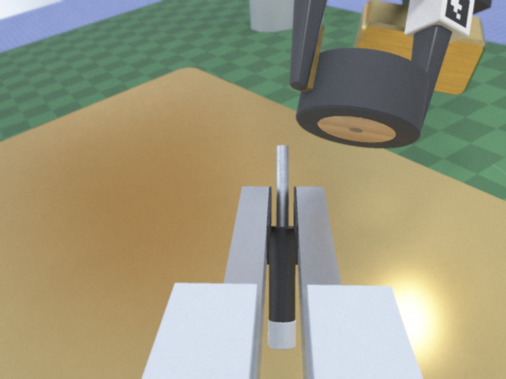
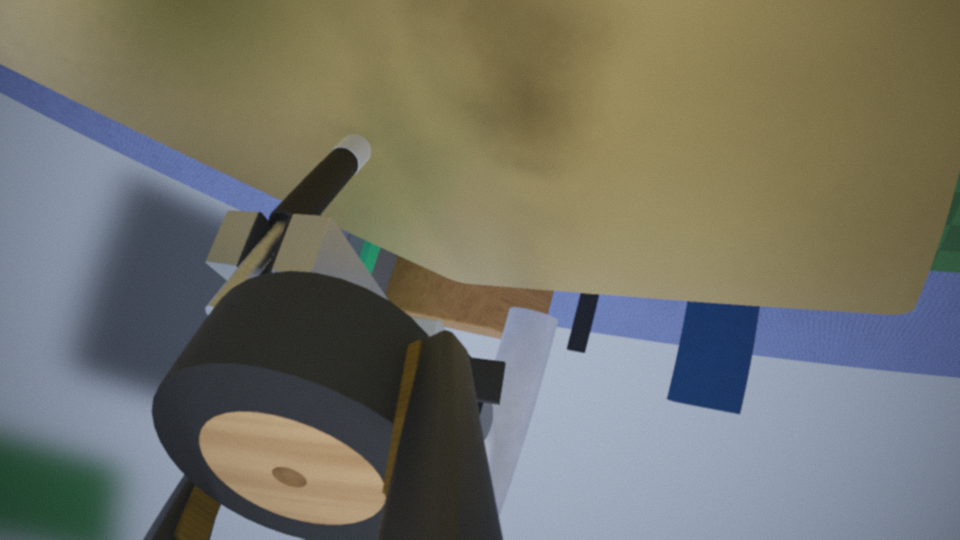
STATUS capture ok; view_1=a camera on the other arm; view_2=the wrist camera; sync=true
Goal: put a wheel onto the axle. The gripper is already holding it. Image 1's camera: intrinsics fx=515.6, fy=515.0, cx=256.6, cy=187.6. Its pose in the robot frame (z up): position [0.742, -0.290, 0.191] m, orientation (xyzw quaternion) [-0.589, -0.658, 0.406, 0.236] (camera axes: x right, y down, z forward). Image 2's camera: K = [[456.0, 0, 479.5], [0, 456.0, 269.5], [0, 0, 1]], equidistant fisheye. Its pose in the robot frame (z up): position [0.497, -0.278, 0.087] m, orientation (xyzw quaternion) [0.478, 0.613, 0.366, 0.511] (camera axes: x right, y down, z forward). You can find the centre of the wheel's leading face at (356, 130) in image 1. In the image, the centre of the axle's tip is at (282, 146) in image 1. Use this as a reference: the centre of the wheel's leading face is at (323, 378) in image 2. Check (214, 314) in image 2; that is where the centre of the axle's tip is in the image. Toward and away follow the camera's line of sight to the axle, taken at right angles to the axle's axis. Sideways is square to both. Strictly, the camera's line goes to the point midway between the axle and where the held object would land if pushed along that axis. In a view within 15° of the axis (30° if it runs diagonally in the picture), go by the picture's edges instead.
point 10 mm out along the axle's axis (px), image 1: (283, 119)
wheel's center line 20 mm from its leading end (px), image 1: (365, 78)
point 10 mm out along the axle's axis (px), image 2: (187, 351)
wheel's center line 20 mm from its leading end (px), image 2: (290, 471)
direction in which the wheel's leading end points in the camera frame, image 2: [0.00, -0.51, 0.86]
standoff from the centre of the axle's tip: 5 mm
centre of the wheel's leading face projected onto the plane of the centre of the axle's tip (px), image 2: (334, 356)
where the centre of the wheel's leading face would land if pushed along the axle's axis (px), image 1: (356, 144)
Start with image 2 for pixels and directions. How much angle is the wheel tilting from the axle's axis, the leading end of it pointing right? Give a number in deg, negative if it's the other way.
-2.7
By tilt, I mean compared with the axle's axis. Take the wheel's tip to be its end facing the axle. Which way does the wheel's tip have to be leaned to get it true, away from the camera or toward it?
Toward
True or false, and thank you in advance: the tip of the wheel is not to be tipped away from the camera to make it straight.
True
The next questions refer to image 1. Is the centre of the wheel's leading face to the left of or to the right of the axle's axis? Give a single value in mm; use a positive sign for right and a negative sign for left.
27
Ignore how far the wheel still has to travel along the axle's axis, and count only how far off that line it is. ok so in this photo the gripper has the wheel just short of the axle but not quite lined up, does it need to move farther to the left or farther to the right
farther to the left
